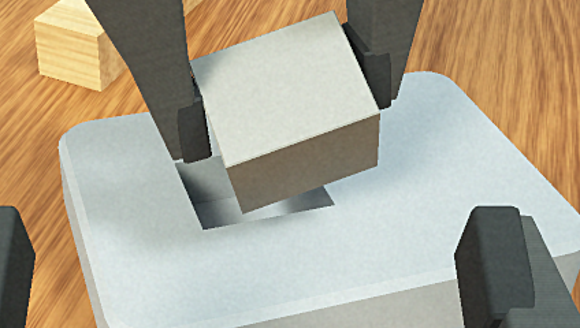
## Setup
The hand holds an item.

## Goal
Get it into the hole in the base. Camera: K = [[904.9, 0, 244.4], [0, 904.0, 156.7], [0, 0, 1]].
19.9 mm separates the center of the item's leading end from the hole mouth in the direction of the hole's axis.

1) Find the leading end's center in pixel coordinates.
[291, 142]
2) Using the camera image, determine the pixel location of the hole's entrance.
[252, 183]
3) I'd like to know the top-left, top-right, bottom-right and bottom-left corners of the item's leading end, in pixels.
[208, 119], [337, 73], [377, 166], [242, 214]
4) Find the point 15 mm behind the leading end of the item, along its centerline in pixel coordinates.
[285, 112]
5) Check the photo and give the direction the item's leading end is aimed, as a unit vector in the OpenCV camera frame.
[0.12, 0.38, 0.92]
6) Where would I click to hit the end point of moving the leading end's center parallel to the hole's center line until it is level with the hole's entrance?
[285, 213]
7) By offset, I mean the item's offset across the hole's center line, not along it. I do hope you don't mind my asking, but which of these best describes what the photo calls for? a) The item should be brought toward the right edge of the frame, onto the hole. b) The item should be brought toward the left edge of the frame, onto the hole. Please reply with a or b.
b
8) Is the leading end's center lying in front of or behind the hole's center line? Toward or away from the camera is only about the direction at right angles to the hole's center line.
In front
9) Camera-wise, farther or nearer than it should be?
Nearer
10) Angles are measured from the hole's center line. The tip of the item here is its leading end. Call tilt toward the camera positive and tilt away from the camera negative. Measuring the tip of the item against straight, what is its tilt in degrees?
-31.4°
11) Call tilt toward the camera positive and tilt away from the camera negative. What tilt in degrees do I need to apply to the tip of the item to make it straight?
+31.4°
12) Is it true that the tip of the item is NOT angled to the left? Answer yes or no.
yes
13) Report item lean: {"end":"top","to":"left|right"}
{"end":"top","to":"left"}
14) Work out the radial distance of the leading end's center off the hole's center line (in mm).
12.9
